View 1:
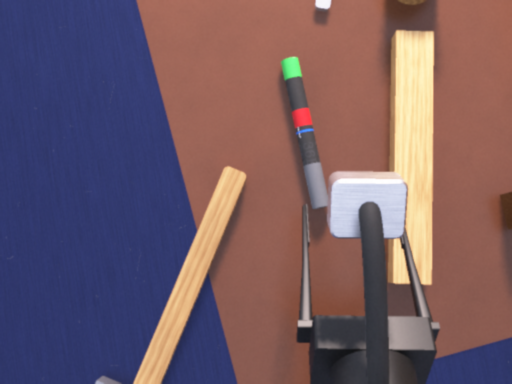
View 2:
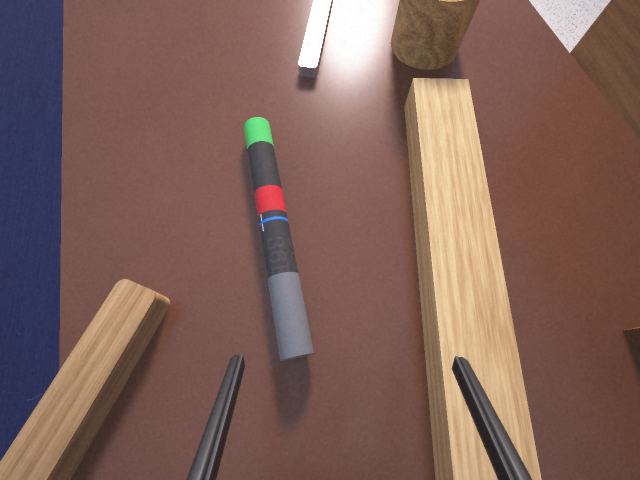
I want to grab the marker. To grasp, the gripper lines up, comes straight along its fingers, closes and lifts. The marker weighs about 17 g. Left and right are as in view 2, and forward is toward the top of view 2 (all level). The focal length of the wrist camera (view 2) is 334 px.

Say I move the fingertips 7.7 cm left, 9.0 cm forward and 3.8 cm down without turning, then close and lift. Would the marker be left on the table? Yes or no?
Yes

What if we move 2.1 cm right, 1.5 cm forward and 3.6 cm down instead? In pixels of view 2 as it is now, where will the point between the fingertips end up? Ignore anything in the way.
(386, 329)

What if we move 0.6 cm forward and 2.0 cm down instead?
(344, 346)

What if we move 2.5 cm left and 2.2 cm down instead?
(284, 363)

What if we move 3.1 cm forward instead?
(345, 275)

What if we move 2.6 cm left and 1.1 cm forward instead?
(276, 328)

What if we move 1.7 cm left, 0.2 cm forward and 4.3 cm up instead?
(292, 345)
